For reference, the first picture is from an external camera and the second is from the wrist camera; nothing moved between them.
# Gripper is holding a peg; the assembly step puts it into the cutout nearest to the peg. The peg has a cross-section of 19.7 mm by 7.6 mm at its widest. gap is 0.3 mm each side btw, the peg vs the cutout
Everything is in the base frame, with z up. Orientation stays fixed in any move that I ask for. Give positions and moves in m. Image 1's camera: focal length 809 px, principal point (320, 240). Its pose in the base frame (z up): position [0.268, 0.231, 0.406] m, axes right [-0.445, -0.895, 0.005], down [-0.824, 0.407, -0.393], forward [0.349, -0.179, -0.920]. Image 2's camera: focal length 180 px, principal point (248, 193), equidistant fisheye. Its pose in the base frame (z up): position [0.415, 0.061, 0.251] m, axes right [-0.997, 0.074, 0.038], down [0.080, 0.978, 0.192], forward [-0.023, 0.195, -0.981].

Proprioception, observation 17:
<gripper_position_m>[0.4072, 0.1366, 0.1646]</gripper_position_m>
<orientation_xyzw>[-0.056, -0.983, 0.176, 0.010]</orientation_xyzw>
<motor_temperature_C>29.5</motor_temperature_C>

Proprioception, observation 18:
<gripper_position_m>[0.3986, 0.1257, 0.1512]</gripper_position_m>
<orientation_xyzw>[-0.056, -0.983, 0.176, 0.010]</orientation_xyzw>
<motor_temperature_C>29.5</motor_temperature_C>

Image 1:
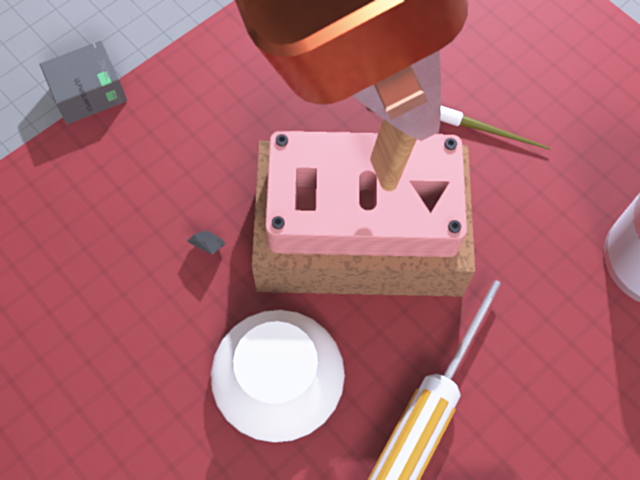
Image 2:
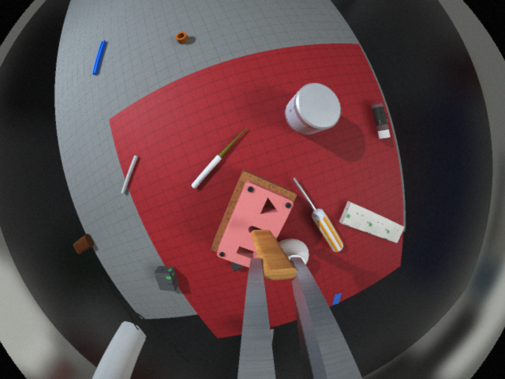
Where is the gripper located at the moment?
[0.3986, 0.1257, 0.1512]
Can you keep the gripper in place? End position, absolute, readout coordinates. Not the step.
[0.3986, 0.1257, 0.1512]
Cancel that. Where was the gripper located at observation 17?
[0.4072, 0.1366, 0.1646]
